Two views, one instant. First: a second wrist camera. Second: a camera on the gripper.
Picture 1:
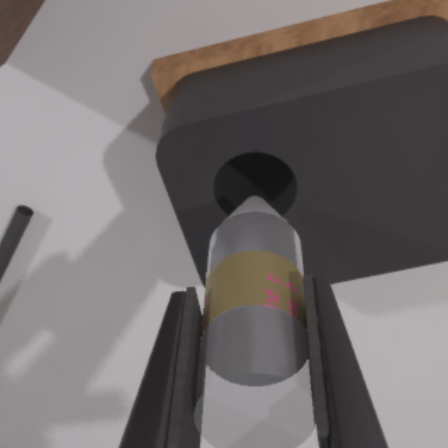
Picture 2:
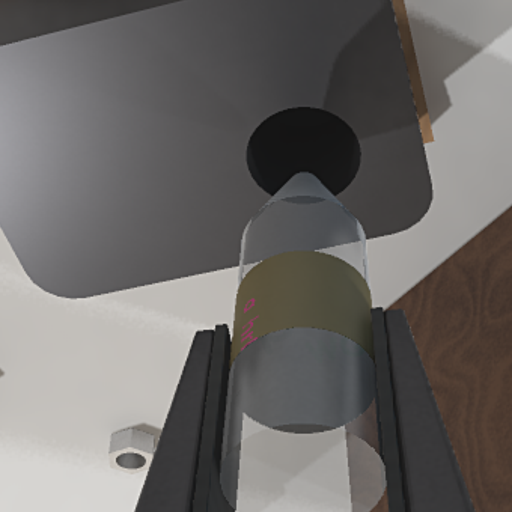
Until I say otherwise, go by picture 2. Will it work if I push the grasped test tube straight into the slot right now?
Yes. It's lined up and straight, so guide it straight in.
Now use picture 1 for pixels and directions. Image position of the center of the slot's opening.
[255, 189]
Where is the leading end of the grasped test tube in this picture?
[254, 204]
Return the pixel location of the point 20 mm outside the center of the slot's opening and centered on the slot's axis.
[255, 238]
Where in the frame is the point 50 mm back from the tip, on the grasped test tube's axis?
[255, 367]
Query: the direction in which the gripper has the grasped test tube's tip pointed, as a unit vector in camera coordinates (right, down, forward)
[0.00, -0.51, 0.86]
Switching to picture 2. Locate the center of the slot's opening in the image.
[303, 157]
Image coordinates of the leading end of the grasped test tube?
[304, 183]
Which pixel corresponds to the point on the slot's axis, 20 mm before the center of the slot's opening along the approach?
[303, 225]
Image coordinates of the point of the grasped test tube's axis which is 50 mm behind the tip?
[303, 411]
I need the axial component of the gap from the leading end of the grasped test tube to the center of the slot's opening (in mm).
8 mm
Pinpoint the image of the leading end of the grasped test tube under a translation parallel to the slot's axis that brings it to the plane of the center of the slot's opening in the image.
[304, 159]
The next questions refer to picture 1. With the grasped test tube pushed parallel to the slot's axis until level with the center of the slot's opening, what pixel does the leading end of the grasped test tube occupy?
[255, 187]
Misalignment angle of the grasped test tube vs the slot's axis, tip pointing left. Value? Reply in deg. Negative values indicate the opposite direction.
0
